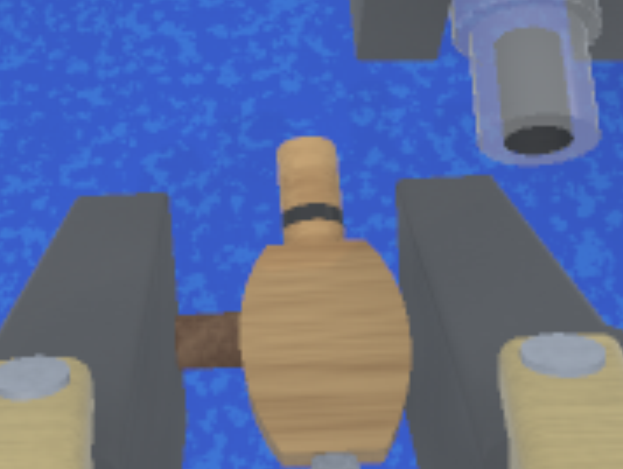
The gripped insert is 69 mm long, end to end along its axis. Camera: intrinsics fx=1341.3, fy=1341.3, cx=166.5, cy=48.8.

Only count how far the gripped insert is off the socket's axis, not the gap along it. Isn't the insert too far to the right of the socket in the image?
No
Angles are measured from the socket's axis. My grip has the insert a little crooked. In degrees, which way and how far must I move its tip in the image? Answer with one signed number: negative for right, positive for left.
-3.6°
